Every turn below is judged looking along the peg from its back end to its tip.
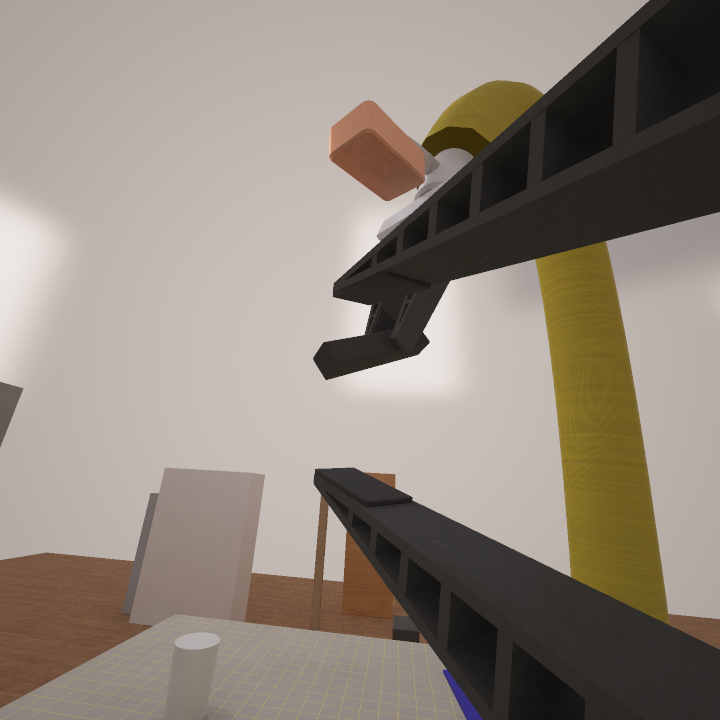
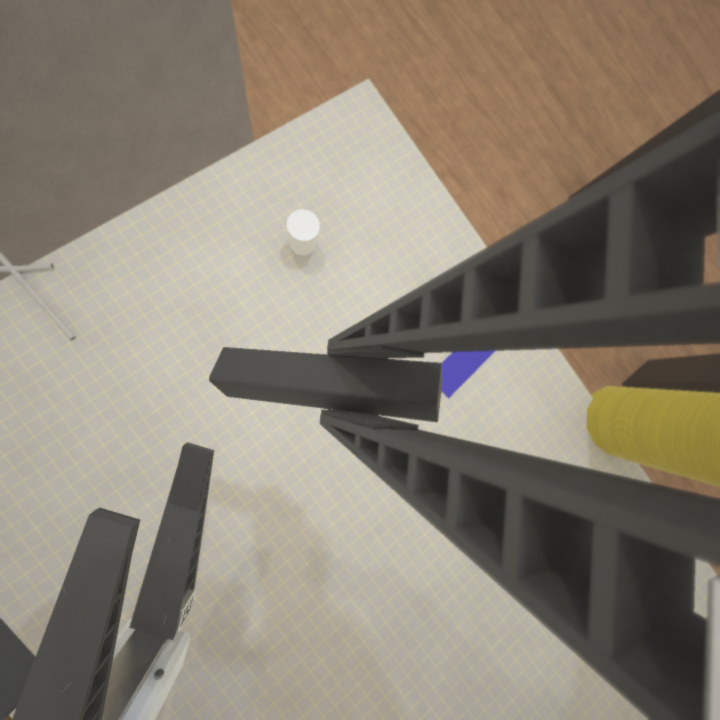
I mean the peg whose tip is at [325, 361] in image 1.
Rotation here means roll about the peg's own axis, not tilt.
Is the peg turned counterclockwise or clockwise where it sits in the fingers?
Clockwise
